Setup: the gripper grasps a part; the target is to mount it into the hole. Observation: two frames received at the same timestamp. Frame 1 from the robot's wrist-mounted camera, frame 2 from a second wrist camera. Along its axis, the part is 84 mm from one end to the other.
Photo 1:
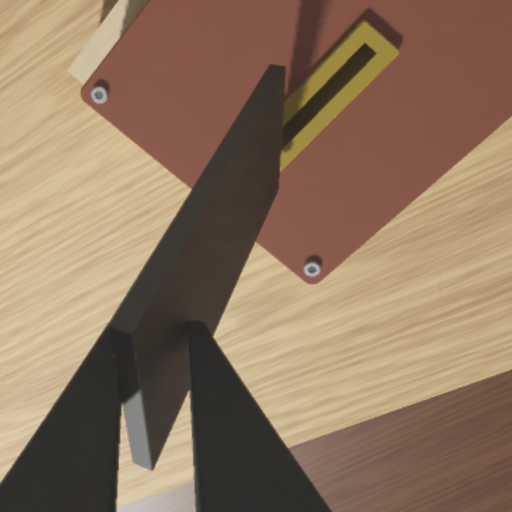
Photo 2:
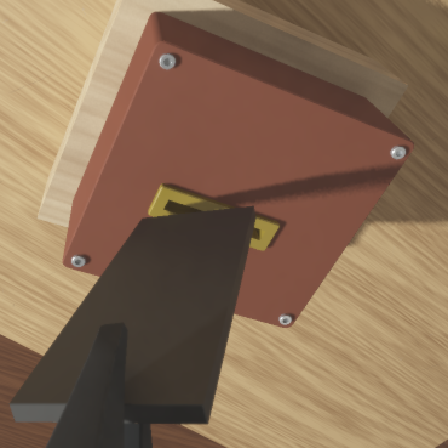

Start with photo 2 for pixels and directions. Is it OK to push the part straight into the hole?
Not yet. Swing the part's rear end 16° right and 14° away from the camera, pivoting on its tip. Turn it 37° clockwise, as seen from its rear end. Shift the part 5.8 mm right and 10.9 mm away from the camera. Then slide it straight in.
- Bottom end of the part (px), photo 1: (274, 130)
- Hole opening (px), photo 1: (318, 102)
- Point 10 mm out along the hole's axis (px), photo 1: (320, 112)
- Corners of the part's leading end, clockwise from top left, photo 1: (270, 63), (286, 65), (278, 189), (264, 186)
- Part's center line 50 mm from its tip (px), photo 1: (207, 261)
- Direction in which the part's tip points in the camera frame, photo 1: [0.42, -0.55, 0.73]
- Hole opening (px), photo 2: (215, 220)
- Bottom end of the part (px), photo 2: (197, 217)
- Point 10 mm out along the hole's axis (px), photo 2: (219, 238)
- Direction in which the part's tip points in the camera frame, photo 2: [0.25, -0.25, 0.94]
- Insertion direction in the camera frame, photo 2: [-0.08, -0.43, 0.90]
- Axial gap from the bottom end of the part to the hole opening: 10.8 mm
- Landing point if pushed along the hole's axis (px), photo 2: (193, 199)
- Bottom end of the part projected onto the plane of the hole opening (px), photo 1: (274, 118)
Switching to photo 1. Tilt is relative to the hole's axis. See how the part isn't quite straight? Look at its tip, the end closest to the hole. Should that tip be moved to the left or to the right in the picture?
Left
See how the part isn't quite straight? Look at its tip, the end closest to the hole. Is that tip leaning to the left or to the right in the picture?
Right
